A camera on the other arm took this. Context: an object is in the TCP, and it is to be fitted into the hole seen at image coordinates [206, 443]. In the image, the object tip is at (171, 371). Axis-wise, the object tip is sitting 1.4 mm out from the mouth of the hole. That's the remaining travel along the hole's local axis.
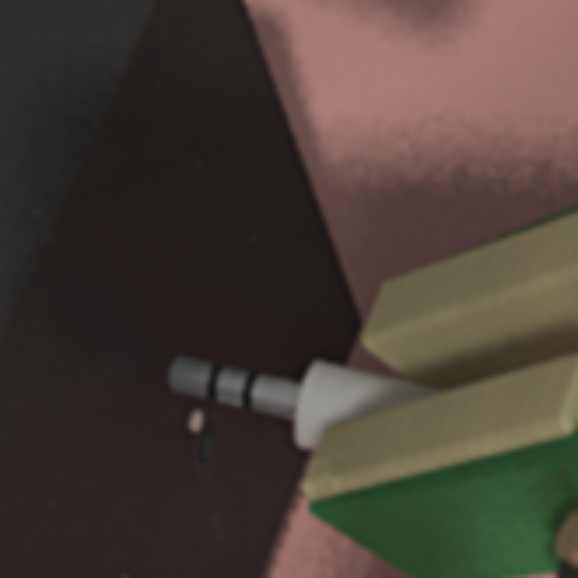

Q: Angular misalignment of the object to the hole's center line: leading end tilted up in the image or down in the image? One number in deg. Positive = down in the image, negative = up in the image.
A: 1

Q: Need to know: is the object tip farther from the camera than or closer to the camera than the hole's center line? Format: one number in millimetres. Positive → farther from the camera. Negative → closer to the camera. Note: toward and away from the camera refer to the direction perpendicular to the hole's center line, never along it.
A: -15.8

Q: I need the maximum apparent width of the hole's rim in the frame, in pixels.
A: 40 px

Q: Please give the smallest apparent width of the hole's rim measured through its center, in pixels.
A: 16 px

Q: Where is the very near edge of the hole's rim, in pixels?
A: (198, 442)

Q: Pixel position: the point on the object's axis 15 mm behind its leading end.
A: (320, 406)

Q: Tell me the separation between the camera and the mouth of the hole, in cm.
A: 27.0 cm

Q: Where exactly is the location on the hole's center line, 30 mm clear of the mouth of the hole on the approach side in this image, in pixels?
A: (477, 512)

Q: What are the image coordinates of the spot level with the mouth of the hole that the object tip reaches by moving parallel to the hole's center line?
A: (158, 368)

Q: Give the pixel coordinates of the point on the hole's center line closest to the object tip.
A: (219, 447)

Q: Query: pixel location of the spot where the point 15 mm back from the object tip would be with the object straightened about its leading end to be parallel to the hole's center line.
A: (315, 408)
